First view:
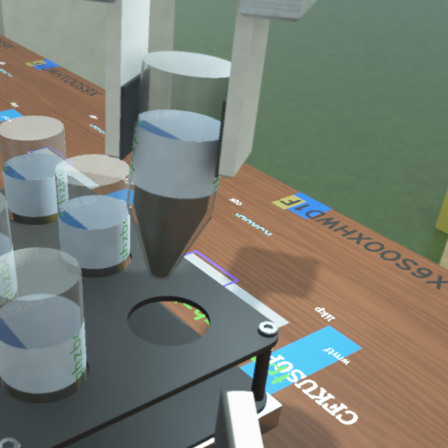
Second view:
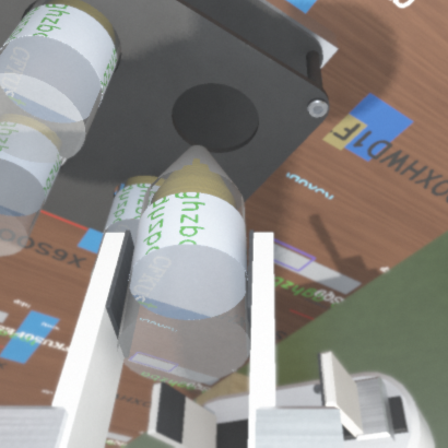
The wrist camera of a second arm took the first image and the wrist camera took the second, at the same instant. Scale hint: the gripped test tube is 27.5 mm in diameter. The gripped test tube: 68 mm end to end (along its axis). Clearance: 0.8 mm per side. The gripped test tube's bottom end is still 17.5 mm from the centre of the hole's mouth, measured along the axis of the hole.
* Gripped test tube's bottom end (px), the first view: (159,275)
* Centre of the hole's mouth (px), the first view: (168,319)
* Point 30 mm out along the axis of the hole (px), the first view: (172,245)
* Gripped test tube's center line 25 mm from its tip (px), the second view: (194,208)
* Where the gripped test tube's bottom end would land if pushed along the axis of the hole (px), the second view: (203,119)
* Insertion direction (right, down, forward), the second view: [0.01, -0.71, 0.71]
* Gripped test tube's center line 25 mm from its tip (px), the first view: (169,207)
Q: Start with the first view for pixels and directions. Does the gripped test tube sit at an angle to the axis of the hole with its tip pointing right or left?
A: Left
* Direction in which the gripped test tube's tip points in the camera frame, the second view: [-0.07, -0.64, 0.76]
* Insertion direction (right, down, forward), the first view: [0.01, 0.79, 0.62]
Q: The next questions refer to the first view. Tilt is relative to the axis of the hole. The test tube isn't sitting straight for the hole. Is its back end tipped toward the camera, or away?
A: Away
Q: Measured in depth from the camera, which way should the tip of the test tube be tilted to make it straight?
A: Away from the camera
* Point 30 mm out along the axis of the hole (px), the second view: (206,183)
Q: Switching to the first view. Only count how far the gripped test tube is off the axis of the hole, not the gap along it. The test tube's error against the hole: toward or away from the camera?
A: Away
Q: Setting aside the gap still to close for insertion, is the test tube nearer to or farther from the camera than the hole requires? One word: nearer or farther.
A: farther
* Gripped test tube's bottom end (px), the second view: (197,154)
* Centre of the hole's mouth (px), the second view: (215,120)
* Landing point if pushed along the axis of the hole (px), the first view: (157,316)
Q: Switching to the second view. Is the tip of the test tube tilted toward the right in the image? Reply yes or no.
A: no
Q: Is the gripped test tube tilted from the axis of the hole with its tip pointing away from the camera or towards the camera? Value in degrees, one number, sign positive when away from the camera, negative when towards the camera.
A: 6
